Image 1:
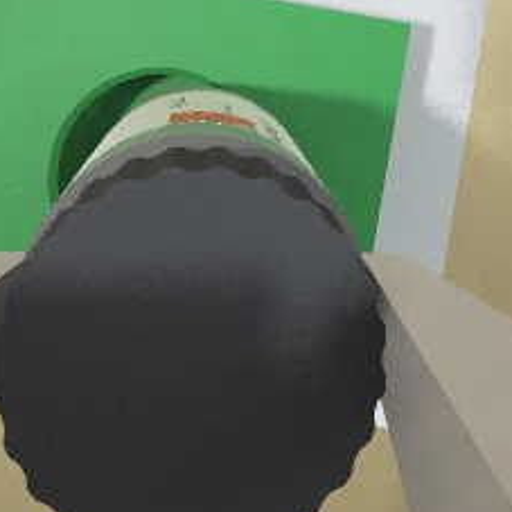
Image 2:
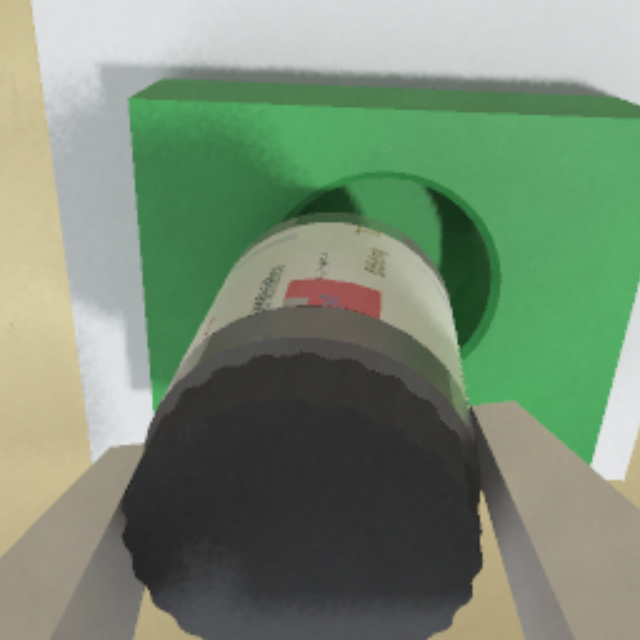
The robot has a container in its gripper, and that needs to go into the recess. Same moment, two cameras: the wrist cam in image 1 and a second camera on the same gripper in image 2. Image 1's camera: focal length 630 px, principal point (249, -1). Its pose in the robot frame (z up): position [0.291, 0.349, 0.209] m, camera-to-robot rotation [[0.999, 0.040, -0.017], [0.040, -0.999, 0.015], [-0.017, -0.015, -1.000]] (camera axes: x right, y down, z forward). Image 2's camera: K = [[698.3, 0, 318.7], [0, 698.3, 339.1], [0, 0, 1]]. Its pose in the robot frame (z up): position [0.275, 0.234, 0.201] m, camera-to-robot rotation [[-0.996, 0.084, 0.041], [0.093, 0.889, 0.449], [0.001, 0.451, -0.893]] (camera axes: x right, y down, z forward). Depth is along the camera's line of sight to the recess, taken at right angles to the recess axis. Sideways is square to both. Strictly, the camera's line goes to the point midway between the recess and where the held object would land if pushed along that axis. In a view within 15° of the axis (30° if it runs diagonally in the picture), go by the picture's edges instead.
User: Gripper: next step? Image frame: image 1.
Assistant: Tilt the container's rear end 5 deg left and 2 deg farther from the camera, pivoting on its leading end. Shift the container 10.3 mm left and 4.8 mm farther from the camera. Then push it straight in.
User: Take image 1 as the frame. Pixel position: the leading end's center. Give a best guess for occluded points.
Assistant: (198, 194)
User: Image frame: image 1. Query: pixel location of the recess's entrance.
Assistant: (160, 180)
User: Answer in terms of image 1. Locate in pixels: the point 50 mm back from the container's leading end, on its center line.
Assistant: (196, 282)
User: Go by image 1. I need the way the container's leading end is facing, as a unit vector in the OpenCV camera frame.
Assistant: [-0.07, 0.02, 1.00]
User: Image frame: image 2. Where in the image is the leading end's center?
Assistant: (335, 319)
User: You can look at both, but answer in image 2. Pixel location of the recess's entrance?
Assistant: (379, 292)
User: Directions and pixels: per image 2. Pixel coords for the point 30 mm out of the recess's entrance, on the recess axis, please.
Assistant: (390, 347)
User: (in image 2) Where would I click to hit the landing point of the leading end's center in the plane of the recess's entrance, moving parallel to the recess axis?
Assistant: (334, 298)
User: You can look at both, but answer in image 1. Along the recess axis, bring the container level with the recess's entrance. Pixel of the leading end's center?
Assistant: (202, 180)
